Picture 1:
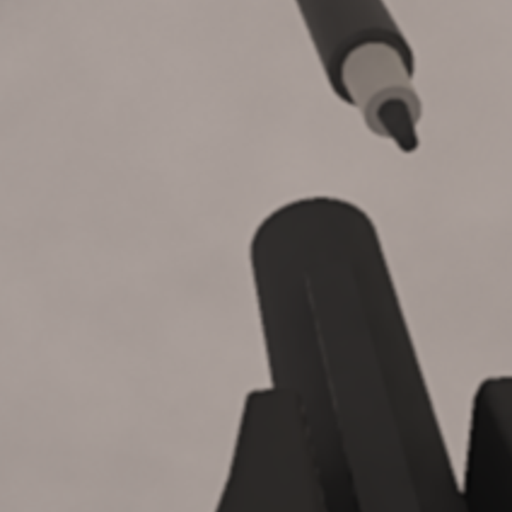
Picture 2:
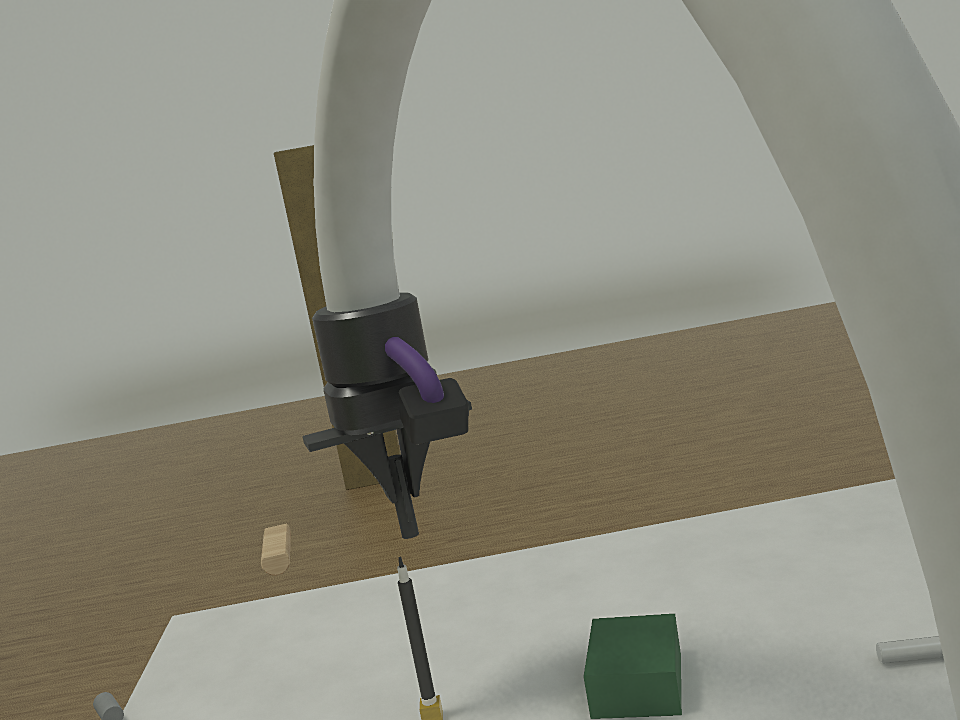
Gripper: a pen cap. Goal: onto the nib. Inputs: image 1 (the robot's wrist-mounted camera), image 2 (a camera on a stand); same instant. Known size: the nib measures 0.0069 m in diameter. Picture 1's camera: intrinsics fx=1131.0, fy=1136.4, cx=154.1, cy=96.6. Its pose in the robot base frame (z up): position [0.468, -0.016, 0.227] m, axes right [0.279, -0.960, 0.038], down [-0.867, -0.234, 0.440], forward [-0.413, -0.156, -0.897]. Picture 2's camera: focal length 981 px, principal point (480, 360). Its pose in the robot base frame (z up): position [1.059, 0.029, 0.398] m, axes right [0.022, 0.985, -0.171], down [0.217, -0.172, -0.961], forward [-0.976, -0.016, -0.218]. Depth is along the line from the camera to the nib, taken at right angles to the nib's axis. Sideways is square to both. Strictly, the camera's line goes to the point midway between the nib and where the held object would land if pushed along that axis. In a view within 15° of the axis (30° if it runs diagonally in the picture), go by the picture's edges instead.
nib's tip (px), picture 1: (408, 143)
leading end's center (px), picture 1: (313, 246)
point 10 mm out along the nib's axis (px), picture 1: (434, 194)
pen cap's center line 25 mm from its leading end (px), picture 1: (365, 460)
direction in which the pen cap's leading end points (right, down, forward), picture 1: [-0.04, -0.53, 0.85]
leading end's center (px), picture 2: (410, 536)
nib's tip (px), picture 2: (399, 557)
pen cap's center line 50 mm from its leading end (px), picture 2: (395, 467)
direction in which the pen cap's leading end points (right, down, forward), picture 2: [0.20, 0.97, 0.12]
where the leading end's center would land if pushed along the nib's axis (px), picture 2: (413, 550)
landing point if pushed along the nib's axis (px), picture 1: (295, 186)
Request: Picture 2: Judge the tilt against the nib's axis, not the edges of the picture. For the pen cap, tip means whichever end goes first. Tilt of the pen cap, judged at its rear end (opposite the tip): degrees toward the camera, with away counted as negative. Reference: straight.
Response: -6.0°
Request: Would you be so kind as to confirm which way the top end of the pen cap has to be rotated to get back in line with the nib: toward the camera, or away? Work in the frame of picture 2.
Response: Toward
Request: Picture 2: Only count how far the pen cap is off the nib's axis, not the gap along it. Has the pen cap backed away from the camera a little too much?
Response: Yes
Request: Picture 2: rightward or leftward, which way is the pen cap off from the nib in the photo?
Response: rightward
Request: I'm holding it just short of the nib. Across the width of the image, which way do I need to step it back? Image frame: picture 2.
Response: To the left.
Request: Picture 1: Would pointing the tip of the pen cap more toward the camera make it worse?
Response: Yes
